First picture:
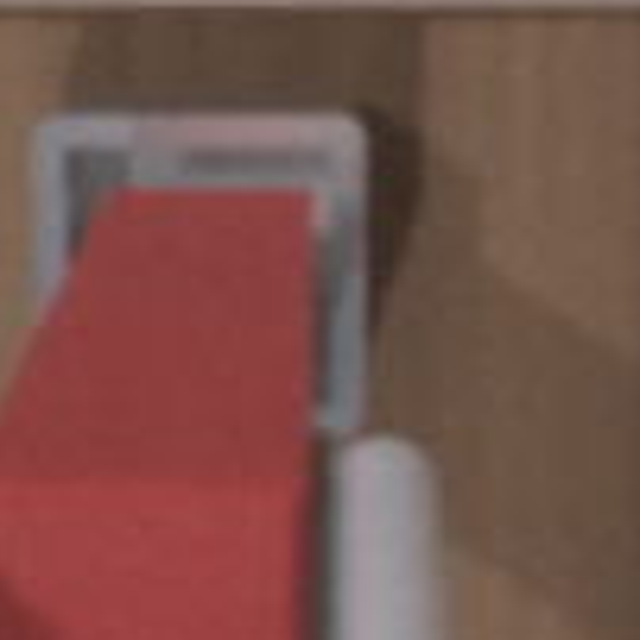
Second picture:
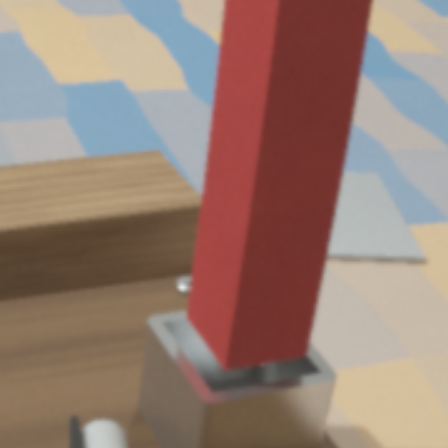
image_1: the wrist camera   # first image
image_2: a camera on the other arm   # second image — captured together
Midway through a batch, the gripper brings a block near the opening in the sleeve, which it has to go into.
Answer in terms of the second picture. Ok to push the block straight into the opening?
Yes. It's lined up and straight, so guide it straight in.
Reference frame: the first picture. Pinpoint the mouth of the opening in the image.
(199, 277)
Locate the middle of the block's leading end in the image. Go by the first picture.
(213, 284)
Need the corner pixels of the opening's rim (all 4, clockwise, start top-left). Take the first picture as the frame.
(64, 146), (333, 146), (333, 406), (68, 406)
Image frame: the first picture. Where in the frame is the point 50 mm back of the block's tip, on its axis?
(175, 459)
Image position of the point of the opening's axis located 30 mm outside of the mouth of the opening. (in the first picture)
(174, 365)
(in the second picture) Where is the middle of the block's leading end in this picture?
(245, 340)
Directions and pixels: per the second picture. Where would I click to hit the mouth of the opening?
(241, 347)
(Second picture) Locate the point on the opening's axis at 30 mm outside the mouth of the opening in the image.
(268, 177)
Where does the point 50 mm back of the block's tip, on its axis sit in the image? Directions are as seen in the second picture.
(292, 38)
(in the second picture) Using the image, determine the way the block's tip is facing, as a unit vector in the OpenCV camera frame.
[-0.03, 0.81, 0.59]
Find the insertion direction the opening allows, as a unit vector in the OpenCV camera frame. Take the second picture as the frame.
[-0.03, 0.81, 0.58]
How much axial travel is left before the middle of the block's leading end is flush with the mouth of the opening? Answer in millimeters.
2.1 mm
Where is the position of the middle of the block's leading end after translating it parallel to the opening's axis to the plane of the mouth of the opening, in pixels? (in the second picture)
(243, 351)
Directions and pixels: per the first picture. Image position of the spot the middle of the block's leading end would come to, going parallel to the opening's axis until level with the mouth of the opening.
(214, 279)
